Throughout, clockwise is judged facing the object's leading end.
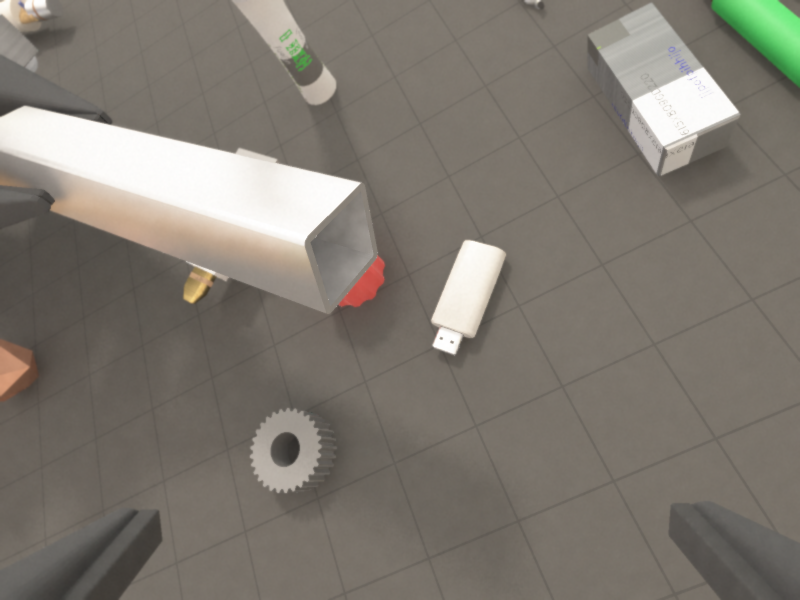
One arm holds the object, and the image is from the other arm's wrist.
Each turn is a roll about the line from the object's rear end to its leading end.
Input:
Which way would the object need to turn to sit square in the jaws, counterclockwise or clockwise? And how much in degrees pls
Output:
Counterclockwise, 17°
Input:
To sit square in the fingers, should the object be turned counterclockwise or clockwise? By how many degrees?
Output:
Counterclockwise, 17°
